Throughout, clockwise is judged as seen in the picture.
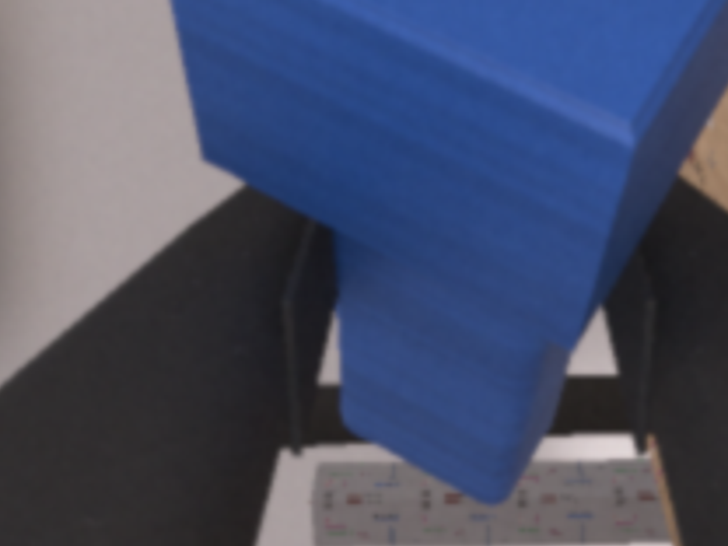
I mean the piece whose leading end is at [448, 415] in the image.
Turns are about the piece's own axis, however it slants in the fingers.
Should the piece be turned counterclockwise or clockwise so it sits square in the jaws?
Counterclockwise
